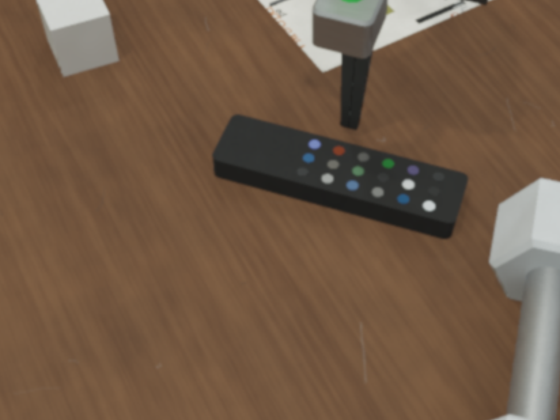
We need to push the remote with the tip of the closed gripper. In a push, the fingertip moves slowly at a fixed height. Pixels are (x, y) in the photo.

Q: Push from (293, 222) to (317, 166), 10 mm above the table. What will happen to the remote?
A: It slides, and turns clockwise by about 15° (seen from above).
